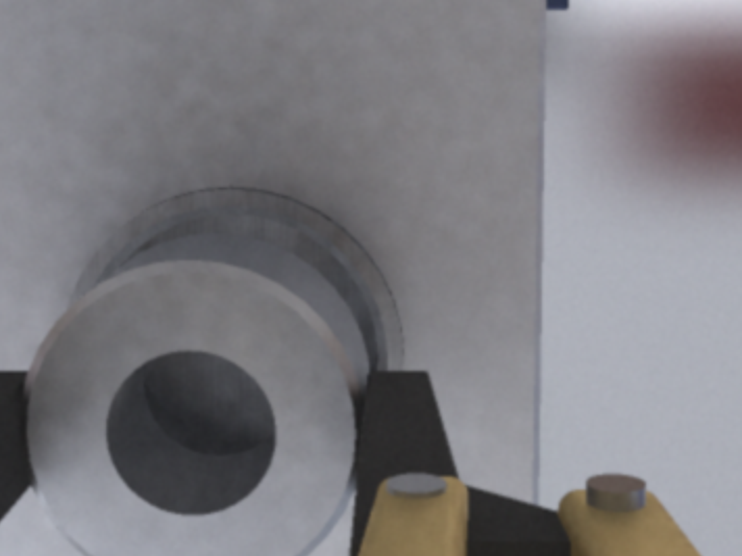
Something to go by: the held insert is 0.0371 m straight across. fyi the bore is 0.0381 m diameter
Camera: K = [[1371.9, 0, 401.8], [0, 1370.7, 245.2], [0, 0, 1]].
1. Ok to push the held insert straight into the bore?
Yes. It's lined up and straight, so slide it straight in.
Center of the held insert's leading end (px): (218, 383)
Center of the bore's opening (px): (232, 359)
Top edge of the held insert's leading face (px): (215, 233)
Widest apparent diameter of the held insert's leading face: 305 px
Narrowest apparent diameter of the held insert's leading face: 293 px
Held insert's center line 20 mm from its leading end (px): (193, 429)
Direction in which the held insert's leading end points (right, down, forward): [0.00, -0.14, 0.99]
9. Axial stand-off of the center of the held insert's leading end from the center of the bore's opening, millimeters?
Unclear when looking along the axis: about 1 to 21 mm. A look from the side would help.
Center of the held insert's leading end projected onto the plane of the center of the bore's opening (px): (230, 361)
